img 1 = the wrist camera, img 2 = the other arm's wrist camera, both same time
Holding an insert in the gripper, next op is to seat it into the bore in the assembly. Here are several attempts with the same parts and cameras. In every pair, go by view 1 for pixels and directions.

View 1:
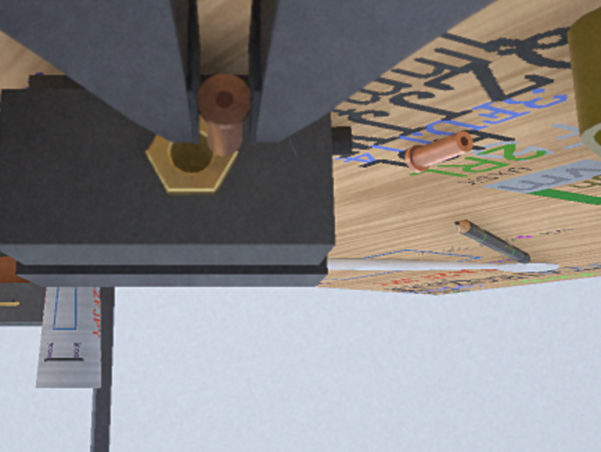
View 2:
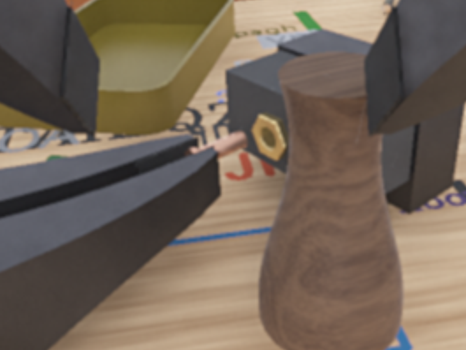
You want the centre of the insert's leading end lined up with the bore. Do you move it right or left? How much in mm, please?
6.3 mm left
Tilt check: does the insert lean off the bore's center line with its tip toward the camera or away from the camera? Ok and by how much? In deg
0°
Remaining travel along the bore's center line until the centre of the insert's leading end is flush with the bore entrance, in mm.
6.9 mm

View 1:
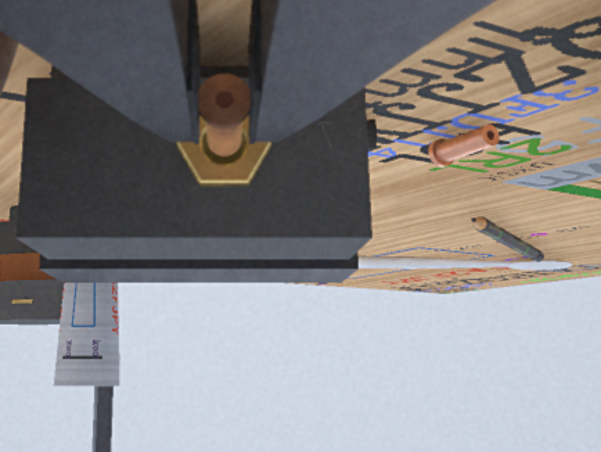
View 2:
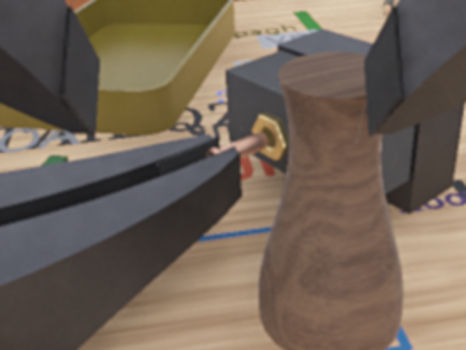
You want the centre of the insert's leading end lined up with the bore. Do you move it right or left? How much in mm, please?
0.0 mm
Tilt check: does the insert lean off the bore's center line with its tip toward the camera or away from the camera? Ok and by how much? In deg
0°
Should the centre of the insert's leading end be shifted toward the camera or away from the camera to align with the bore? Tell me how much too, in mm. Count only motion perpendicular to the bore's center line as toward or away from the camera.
0.2 mm away
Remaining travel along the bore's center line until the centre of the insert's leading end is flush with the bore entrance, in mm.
2.6 mm

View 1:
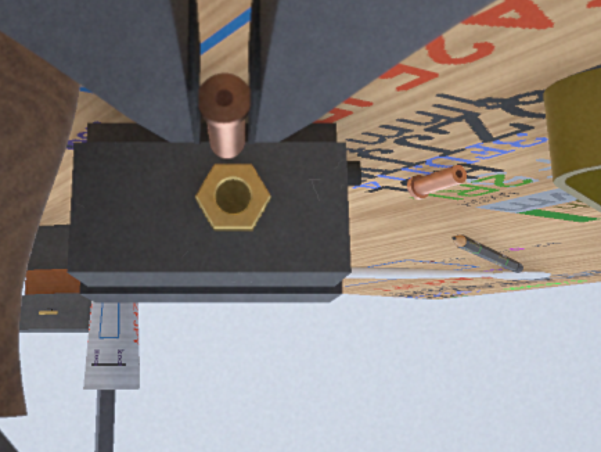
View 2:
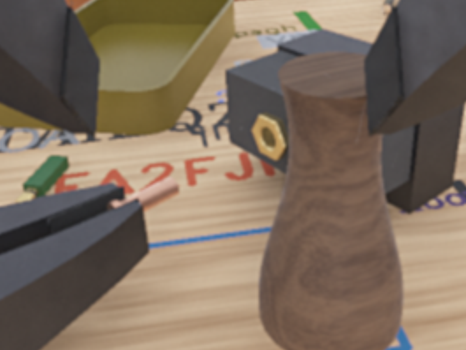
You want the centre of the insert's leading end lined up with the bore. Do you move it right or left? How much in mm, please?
1.5 mm right
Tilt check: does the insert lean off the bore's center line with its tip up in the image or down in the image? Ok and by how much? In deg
2° down
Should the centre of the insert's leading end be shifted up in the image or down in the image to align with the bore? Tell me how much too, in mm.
0.9 mm down
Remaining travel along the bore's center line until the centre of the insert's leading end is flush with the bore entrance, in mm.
42.1 mm
